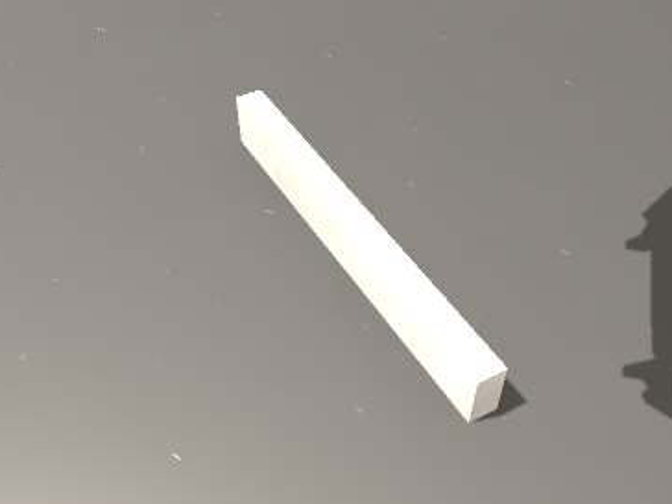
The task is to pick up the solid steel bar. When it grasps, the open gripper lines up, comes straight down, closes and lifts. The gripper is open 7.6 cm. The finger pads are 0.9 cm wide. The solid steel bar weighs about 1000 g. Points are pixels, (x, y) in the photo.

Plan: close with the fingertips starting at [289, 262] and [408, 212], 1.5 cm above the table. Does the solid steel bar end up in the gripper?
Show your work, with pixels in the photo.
Way in: clear.
The fingers overlap it by 1.7 cm from their tips.
Width at the pads: 1.6 cm
Once gripped, the pads press on it head-on.
Weight: about 1000 g
Center of mass: [351, 235], 0.1 cm horizontally from the middle of where it's gripped
The pads can hold that.
Answer: Yes
